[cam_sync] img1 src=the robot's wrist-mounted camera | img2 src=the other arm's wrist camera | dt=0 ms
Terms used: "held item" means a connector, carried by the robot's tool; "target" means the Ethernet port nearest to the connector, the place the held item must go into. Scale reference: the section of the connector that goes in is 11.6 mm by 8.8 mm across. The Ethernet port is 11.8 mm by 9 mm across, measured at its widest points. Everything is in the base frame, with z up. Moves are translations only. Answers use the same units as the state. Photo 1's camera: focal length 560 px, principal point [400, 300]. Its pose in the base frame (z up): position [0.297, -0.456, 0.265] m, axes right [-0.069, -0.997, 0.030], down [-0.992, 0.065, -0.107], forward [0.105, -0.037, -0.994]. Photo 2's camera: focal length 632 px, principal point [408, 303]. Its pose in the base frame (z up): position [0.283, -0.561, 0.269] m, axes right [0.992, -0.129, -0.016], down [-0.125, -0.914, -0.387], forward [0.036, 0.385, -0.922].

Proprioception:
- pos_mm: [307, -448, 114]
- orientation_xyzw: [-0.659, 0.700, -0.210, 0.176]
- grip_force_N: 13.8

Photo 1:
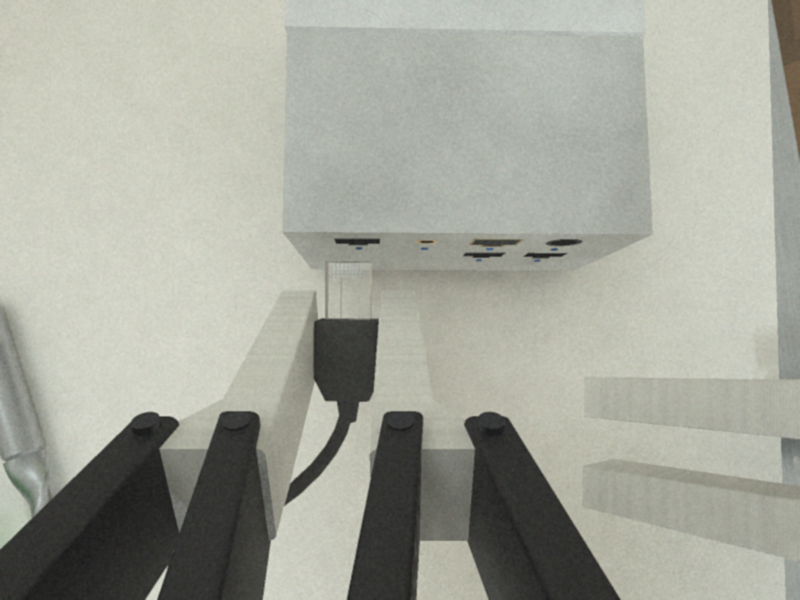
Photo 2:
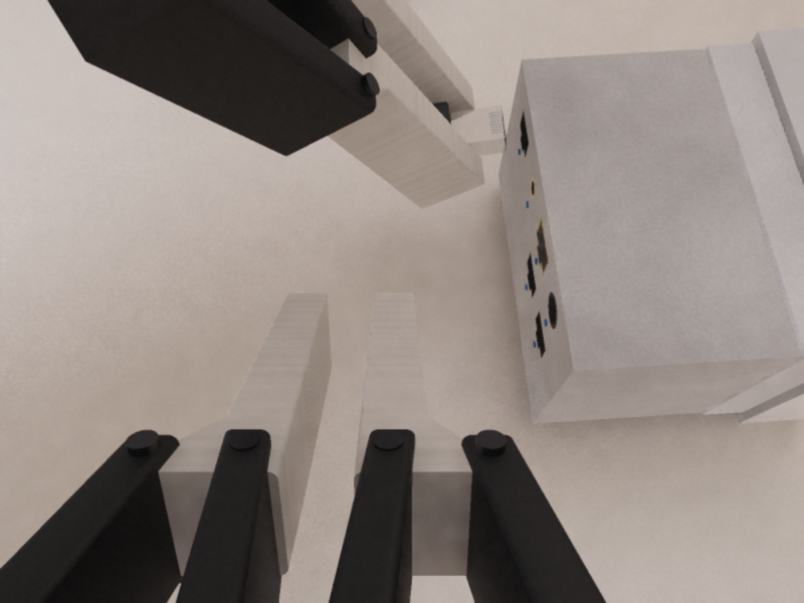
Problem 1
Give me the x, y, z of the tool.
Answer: [307, -448, 114]
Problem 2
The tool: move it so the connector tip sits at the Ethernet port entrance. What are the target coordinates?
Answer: [312, -451, 114]
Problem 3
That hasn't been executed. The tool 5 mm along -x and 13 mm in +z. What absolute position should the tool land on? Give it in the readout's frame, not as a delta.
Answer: [302, -448, 127]
